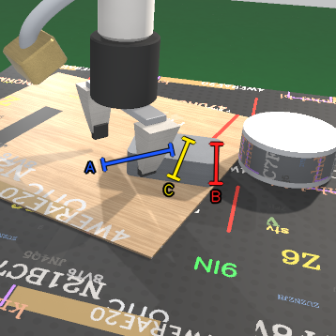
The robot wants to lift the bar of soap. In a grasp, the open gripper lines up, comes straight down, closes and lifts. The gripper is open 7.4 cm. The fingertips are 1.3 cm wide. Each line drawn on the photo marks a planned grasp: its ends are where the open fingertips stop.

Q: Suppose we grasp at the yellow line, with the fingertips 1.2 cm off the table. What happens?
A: It's held firmly, and lifts cleanly.
